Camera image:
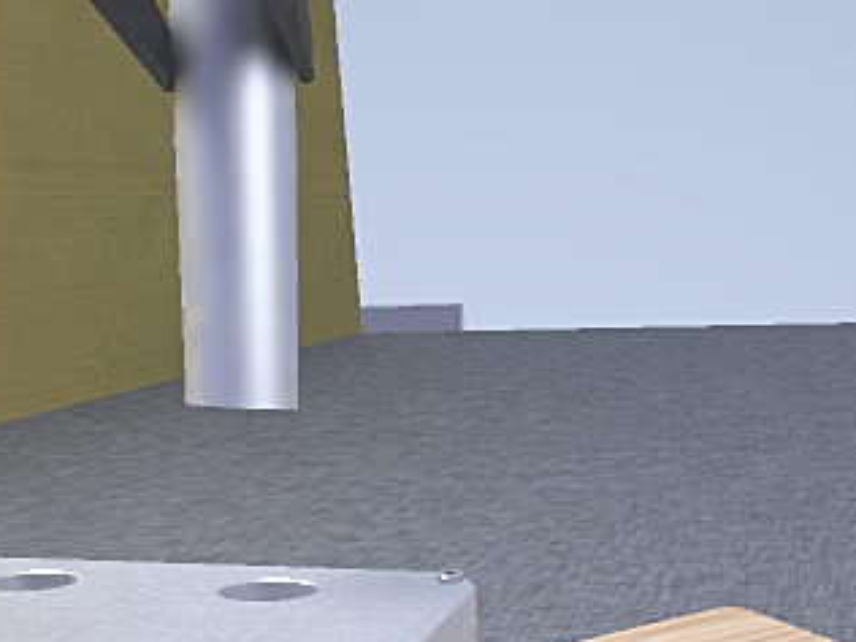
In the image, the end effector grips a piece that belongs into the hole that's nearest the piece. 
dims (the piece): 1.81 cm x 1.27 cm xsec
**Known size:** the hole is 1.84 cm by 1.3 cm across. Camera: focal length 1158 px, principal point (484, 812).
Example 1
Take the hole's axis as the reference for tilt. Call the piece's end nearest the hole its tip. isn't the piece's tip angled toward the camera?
yes

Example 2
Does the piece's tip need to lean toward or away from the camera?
It needs to lean away from the camera.

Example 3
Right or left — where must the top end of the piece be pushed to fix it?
It must be pushed to the left.
